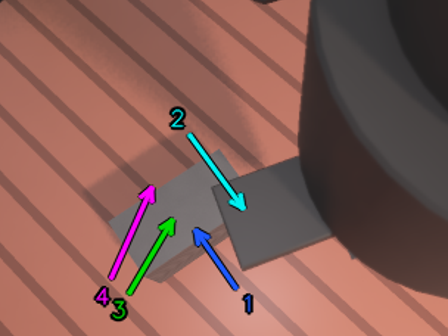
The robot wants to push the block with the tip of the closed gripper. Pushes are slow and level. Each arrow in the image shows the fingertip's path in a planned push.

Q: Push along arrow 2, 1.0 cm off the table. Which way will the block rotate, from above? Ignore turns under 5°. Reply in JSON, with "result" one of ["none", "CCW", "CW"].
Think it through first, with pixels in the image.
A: The push goes from [189, 135] to [242, 207].
In the image, it goes mostly down.
The center of mass is at [189, 218].
The push's line passes right of the center of mass.
Pushing down, right of the center of mass, turns it clockwise.
Answer: {"result": "CW"}
